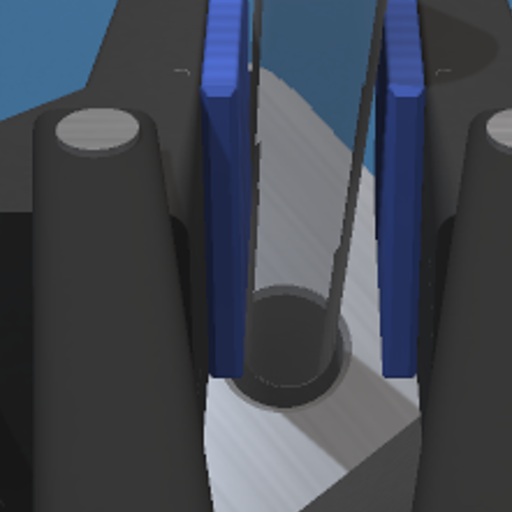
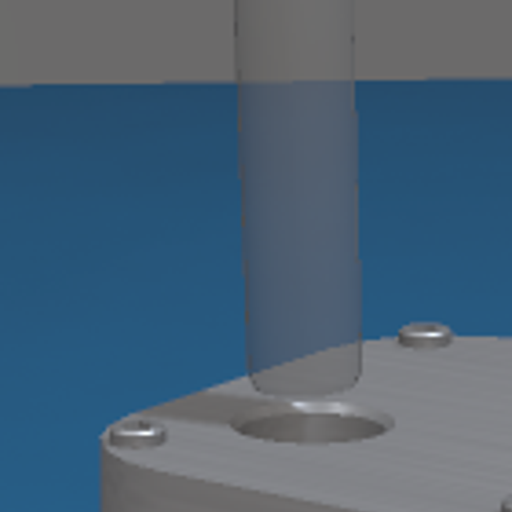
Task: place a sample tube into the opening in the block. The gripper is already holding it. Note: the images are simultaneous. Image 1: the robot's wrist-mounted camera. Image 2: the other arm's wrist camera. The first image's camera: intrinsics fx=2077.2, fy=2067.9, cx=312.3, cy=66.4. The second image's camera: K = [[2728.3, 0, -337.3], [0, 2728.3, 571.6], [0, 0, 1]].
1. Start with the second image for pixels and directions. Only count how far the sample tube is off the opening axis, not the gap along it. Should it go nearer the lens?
Yes

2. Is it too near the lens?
No

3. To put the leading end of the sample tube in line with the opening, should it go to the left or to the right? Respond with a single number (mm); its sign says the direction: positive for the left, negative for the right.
-1

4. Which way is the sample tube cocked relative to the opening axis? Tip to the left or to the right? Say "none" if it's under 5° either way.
none

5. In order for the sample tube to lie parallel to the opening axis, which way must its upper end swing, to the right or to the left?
Right
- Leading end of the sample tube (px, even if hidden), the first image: (286, 346)
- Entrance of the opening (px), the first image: (284, 347)
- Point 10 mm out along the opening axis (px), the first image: (282, 308)
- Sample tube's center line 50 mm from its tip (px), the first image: (311, 90)
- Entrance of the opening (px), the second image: (311, 422)
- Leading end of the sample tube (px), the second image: (305, 384)
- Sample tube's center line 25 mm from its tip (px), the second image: (294, 60)
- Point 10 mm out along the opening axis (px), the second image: (313, 295)
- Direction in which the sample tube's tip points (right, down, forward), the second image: [0.10, 0.94, 0.31]
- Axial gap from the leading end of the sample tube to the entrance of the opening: 3 mm
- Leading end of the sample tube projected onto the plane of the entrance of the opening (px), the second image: (304, 419)
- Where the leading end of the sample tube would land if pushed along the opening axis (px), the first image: (287, 357)

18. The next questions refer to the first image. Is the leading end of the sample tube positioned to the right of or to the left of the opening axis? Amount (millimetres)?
0 mm
